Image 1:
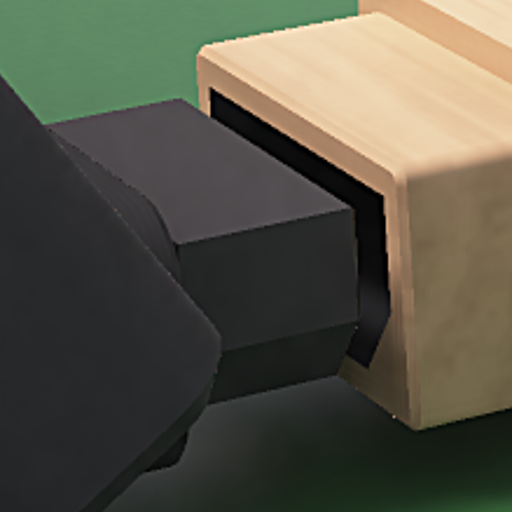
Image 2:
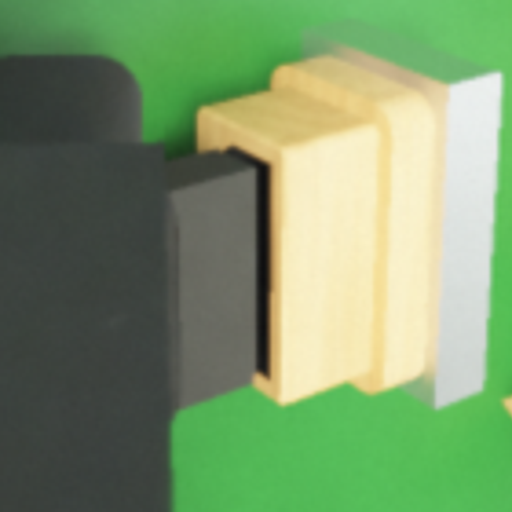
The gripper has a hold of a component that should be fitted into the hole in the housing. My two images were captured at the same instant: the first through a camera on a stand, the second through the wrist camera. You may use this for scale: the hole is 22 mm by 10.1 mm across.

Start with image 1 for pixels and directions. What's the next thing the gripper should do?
It's lined up and straight, so slide it straight in.
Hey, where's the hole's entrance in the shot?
[299, 232]
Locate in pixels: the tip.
[273, 240]
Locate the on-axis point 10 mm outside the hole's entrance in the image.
[116, 272]
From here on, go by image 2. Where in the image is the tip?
[225, 258]
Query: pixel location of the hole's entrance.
[238, 256]
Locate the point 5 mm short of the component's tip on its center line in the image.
[181, 272]
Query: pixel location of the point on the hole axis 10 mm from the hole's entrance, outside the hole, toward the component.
[149, 284]
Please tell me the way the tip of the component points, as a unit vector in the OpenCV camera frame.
[0.83, -0.20, 0.53]
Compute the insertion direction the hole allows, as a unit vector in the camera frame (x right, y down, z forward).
[0.83, -0.20, 0.53]
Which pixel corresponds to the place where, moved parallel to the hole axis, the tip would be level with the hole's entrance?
[237, 255]
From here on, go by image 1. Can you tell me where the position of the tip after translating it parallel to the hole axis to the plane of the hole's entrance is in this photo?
[298, 234]
